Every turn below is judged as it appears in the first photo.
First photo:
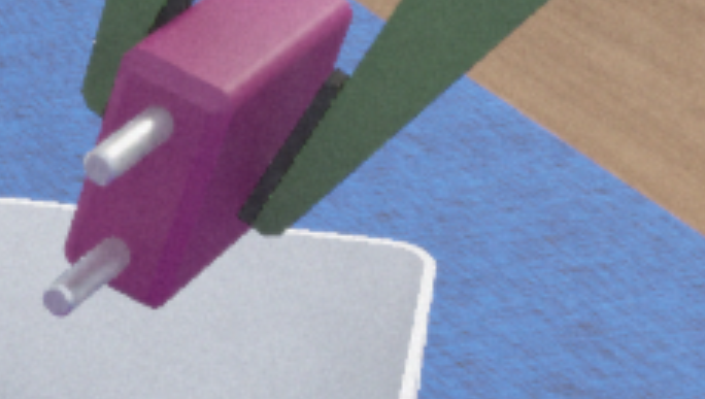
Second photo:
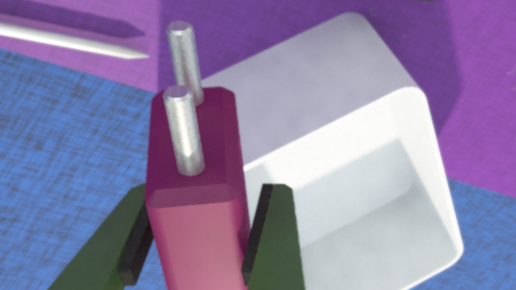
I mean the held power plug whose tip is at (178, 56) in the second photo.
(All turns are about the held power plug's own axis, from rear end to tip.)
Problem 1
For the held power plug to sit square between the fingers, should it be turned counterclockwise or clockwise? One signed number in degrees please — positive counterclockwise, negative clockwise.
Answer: -12
